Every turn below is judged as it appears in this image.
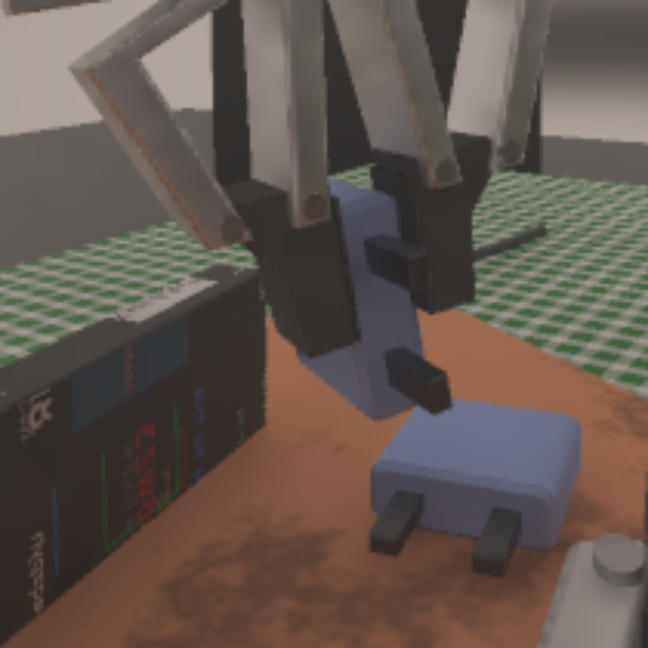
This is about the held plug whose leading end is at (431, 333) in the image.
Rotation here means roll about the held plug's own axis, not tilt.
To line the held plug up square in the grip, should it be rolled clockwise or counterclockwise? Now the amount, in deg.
0°
